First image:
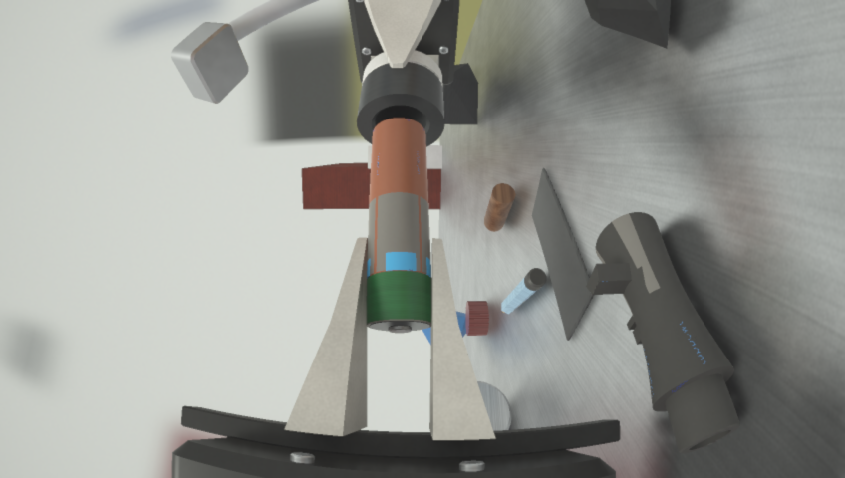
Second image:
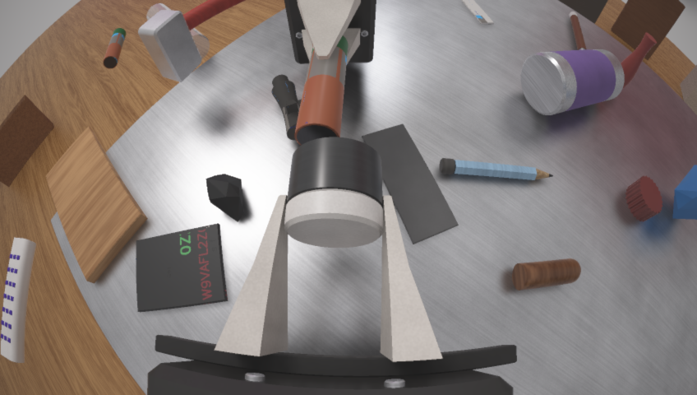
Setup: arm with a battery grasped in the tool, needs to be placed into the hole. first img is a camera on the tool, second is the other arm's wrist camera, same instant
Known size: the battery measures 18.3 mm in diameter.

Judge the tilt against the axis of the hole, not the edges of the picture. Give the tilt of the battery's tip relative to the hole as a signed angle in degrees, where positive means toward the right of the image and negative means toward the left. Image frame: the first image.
-1.7°
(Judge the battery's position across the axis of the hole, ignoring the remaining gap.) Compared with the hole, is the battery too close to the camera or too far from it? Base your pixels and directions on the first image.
Too close
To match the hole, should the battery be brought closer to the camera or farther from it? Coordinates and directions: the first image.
Farther
